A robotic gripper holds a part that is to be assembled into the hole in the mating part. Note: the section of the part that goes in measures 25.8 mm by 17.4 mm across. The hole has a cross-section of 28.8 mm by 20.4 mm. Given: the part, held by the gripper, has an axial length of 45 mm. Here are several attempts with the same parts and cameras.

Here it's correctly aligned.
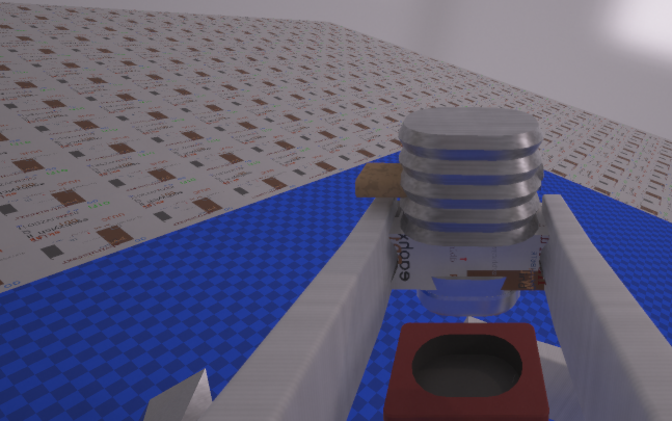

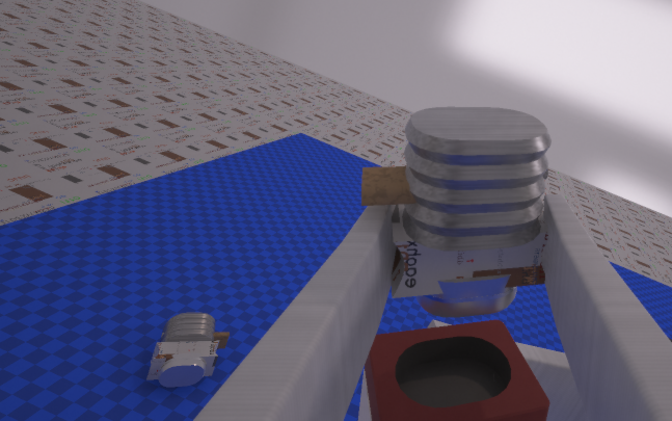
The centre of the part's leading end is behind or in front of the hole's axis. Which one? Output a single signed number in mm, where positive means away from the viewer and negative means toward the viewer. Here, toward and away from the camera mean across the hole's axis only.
6.3
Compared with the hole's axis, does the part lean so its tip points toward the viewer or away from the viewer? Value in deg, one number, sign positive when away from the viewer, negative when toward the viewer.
5
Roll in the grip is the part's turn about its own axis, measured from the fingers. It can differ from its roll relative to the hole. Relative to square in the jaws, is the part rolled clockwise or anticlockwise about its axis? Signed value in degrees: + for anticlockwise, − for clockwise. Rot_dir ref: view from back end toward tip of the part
12
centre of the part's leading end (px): (465, 292)

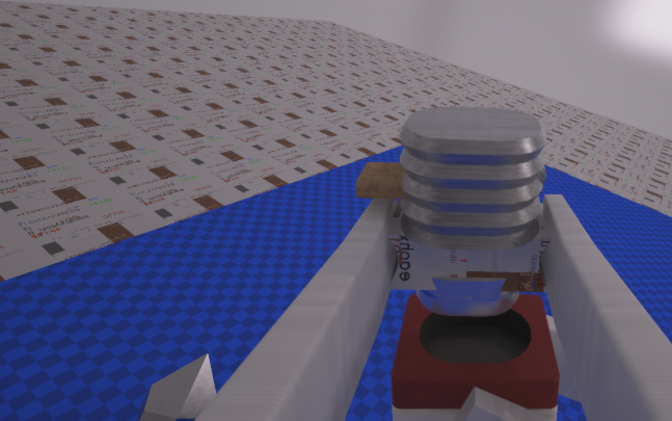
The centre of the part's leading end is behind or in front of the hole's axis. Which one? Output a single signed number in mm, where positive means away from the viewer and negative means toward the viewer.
-0.1
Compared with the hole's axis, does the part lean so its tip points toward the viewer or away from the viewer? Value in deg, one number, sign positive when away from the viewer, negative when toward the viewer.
2
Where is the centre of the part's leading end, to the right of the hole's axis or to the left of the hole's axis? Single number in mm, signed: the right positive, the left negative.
-2.2
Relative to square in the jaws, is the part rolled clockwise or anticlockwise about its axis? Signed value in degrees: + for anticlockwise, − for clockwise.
0
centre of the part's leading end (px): (467, 292)

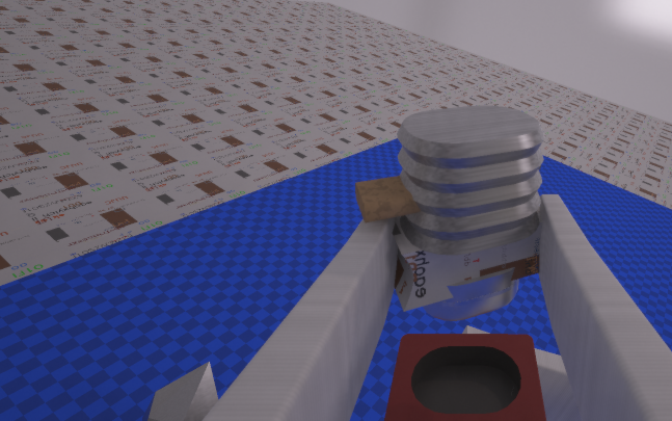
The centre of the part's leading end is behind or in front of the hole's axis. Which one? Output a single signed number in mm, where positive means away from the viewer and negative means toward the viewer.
1.9
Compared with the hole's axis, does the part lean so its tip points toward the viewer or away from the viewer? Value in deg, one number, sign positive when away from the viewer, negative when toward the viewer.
0
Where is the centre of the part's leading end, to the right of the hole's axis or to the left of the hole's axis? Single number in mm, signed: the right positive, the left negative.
0.3
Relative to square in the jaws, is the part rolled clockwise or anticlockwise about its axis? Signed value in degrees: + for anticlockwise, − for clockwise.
23
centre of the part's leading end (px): (468, 292)

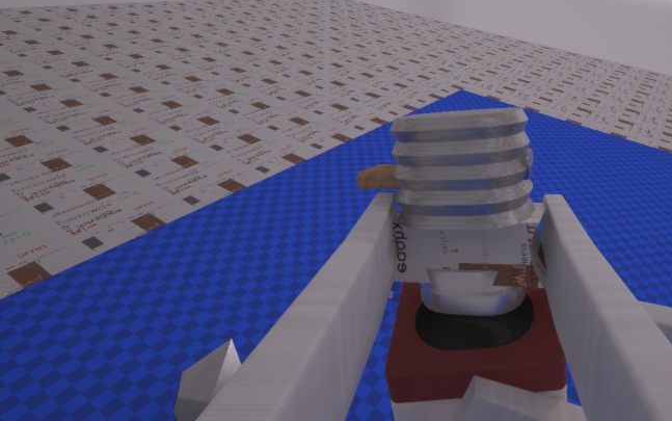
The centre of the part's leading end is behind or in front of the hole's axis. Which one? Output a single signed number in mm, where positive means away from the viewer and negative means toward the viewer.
2.2
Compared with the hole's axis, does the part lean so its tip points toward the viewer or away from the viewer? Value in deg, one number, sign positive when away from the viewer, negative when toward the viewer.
-17
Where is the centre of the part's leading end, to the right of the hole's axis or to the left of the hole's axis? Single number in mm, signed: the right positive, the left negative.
0.2
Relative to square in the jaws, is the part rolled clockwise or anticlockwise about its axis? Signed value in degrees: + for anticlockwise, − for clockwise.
-16
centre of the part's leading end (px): (473, 297)

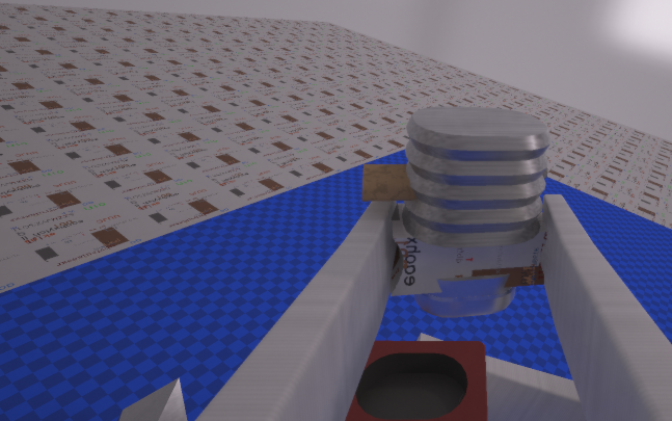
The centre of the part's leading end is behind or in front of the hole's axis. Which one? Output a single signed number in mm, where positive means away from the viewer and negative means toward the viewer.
0.2
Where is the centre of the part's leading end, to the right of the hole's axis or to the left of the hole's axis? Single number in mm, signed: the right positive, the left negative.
13.2
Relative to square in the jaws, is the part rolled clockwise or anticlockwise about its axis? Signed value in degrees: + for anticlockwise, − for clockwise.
12
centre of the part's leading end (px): (464, 293)

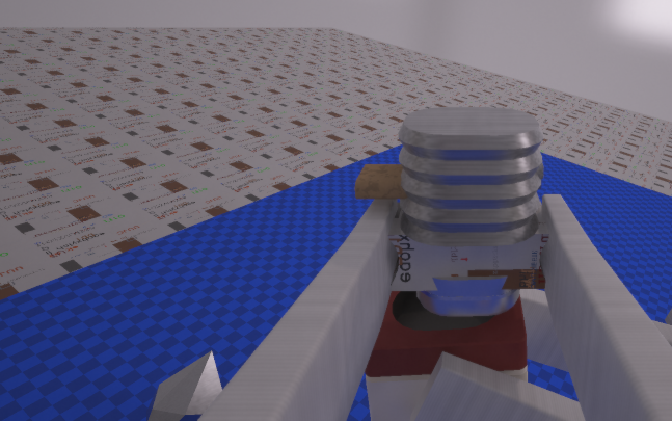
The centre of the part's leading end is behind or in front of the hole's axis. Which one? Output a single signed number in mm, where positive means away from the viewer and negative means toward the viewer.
-4.8
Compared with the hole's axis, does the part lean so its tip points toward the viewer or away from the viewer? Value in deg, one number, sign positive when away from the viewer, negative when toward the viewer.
0
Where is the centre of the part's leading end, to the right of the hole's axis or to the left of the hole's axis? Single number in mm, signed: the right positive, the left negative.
5.5
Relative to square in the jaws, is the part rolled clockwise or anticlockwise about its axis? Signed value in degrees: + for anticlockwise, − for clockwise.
2
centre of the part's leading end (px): (468, 293)

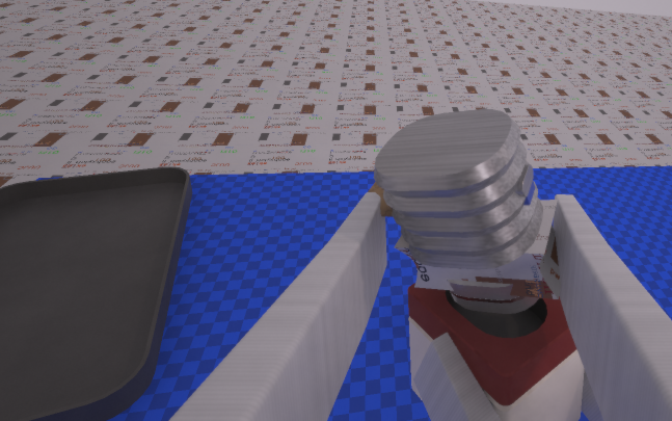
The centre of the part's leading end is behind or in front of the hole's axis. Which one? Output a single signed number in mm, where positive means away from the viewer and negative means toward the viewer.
0.8
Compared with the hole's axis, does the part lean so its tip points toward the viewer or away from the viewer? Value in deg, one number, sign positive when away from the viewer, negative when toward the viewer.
14
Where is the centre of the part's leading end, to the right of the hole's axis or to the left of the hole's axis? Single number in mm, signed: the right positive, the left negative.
0.8
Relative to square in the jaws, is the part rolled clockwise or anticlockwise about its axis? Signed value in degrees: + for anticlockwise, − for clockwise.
-19
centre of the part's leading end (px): (498, 283)
